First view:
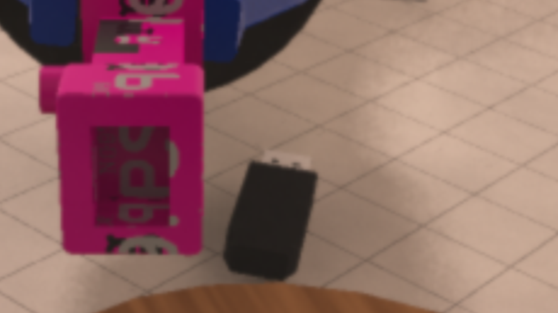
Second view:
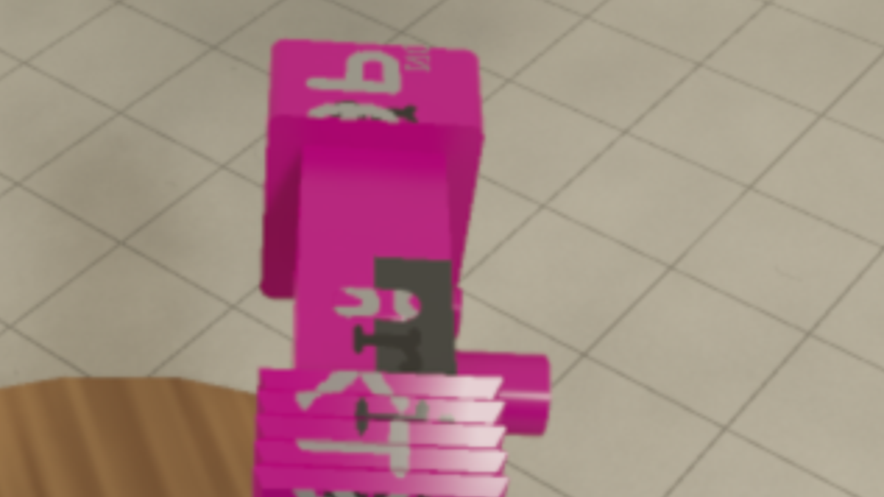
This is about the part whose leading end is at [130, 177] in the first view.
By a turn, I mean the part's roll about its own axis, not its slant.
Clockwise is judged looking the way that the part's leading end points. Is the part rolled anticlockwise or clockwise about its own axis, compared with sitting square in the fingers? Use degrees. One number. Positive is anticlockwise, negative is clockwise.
-6
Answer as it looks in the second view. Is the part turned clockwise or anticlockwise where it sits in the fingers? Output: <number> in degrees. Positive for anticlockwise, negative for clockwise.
-6
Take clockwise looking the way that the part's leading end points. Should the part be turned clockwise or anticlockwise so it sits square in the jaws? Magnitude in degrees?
Anticlockwise, 6°
